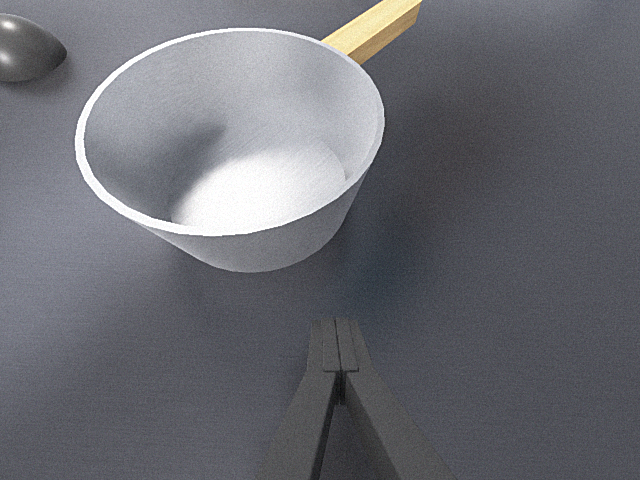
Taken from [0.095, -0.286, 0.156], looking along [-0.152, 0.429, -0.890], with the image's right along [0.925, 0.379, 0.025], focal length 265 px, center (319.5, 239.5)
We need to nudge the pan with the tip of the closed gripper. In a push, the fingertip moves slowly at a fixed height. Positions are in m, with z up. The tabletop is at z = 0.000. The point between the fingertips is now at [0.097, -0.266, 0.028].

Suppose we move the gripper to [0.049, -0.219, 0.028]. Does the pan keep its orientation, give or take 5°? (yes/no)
yes
